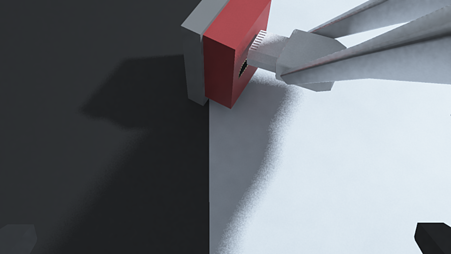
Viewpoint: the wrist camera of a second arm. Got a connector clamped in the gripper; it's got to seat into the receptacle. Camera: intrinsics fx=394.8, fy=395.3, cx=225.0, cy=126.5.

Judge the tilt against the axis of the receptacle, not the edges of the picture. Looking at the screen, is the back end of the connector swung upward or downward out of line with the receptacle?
upward

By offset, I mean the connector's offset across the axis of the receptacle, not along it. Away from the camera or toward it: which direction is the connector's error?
Toward the camera.

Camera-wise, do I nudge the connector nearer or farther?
farther

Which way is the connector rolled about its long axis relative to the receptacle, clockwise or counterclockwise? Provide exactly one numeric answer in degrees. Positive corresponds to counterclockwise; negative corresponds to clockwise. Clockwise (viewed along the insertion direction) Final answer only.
0

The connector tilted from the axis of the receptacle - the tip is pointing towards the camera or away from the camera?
away

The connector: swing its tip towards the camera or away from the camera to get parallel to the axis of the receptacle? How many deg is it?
towards, 5°

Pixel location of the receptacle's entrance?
[248, 60]

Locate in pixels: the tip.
[254, 44]

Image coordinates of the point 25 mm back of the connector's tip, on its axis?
[300, 58]

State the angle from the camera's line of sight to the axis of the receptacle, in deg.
76°

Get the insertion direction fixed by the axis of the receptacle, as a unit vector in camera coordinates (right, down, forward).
[-0.87, -0.44, 0.22]

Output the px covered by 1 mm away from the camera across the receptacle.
0.4

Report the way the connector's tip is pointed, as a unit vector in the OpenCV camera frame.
[-0.89, -0.33, 0.33]

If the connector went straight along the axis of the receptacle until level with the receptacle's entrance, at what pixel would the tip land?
[250, 42]
